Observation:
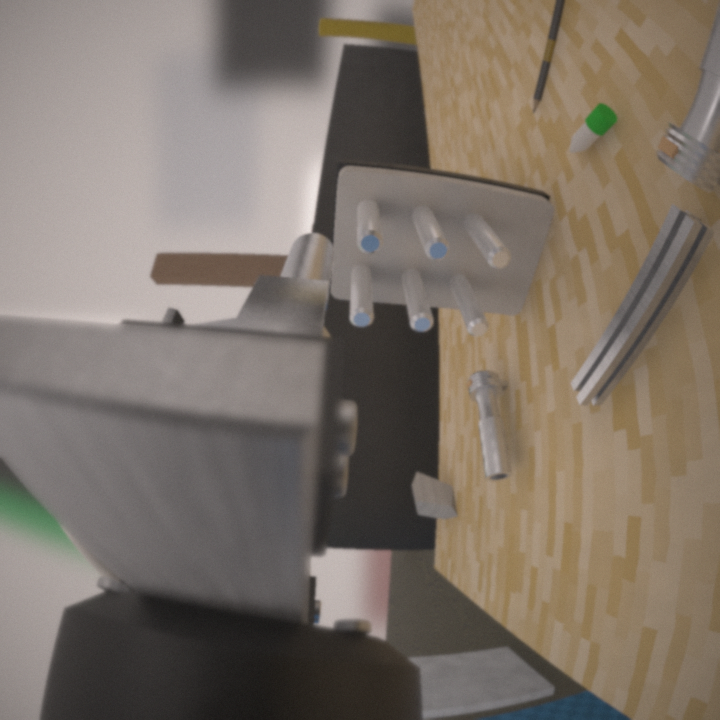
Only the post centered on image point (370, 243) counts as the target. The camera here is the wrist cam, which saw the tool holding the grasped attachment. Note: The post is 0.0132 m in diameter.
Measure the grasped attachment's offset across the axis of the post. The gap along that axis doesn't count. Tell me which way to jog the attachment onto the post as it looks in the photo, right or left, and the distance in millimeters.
Right, 26.9 millimeters
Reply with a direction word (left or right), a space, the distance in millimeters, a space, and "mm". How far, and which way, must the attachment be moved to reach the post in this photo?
right 26.9 mm
